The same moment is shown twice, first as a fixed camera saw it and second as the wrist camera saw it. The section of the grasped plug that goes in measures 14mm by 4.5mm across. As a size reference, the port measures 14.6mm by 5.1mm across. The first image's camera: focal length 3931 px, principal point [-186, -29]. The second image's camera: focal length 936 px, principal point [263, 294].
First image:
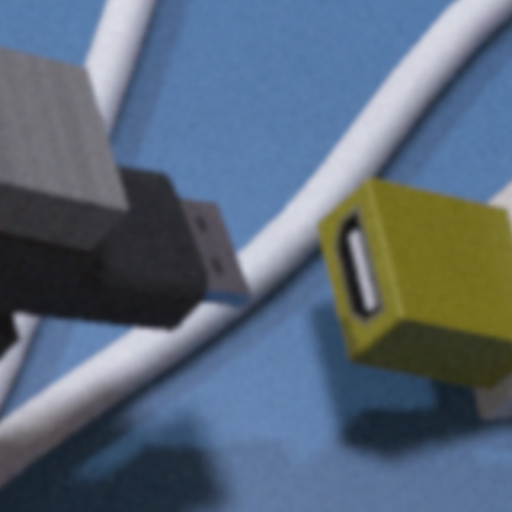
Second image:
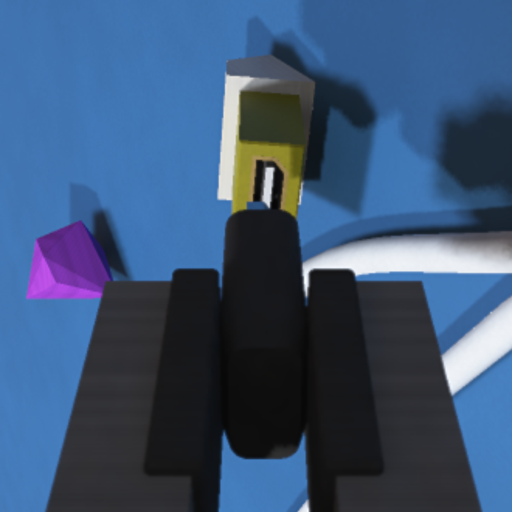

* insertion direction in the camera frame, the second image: [-0.02, -0.55, 0.83]
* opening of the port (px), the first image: [357, 269]
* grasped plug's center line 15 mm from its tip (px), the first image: [130, 246]
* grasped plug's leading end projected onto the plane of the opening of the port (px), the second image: [259, 176]
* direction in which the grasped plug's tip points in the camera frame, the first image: [0.83, 0.14, 0.53]
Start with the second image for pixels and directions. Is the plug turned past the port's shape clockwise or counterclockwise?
counterclockwise
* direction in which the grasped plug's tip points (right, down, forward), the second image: [-0.01, -0.48, 0.88]
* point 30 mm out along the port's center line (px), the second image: [271, 290]
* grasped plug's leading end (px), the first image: [226, 259]
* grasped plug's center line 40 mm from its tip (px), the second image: [264, 389]
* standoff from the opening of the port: 23 mm
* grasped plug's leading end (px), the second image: [261, 243]
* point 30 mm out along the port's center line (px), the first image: [165, 228]
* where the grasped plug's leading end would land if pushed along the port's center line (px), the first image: [371, 289]
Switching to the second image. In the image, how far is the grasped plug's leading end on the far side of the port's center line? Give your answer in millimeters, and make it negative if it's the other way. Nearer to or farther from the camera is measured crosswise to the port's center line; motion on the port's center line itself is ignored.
-4
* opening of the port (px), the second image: [267, 198]
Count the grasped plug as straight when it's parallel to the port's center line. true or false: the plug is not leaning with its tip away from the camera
false
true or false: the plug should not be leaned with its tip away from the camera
true
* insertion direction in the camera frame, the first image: [0.86, 0.20, 0.48]
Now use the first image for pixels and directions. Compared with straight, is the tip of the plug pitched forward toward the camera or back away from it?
The tip is pitched back away from the camera.
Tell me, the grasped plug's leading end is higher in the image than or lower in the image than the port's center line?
lower
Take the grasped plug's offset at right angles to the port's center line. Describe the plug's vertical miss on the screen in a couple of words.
Too far down
